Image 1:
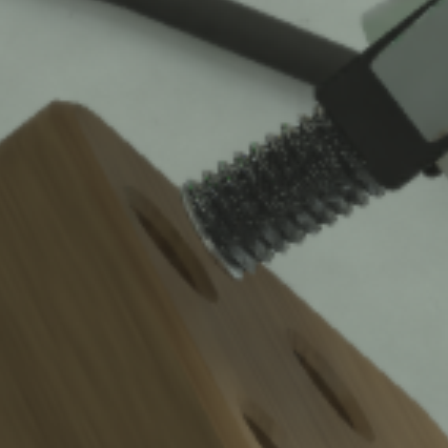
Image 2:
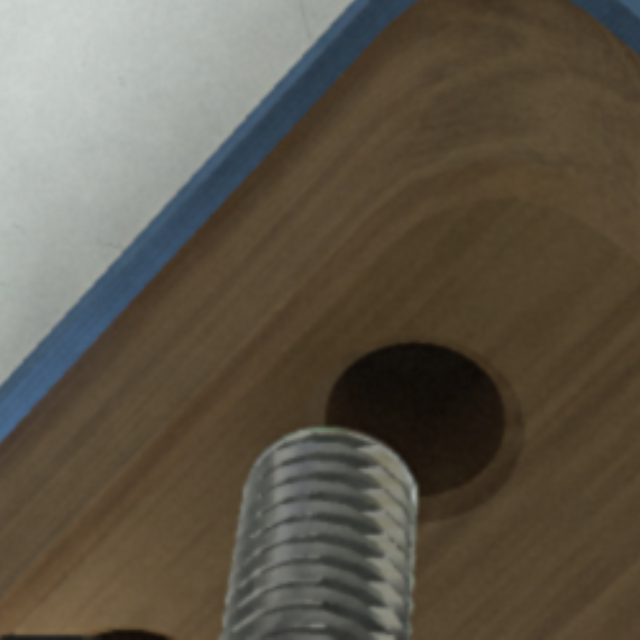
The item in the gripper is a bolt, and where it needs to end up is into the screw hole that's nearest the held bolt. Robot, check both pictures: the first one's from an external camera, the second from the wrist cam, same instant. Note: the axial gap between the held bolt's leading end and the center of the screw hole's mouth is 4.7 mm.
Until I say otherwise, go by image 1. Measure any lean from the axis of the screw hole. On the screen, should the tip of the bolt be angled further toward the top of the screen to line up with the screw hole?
No
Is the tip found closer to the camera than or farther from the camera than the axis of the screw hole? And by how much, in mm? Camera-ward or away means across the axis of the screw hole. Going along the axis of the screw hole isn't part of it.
Closer, 5.6 mm
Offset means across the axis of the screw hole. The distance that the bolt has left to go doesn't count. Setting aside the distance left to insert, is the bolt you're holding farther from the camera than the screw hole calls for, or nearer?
Nearer
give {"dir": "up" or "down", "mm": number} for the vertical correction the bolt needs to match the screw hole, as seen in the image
{"dir": "up", "mm": 1.4}
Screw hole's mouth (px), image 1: (171, 244)
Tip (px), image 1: (207, 233)
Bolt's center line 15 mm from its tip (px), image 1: (331, 160)
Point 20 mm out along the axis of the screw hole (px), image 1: (322, 128)
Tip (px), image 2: (331, 489)
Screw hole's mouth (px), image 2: (414, 431)
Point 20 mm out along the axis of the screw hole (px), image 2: (407, 615)
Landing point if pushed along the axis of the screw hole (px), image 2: (335, 450)
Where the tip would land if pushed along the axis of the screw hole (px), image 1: (172, 260)
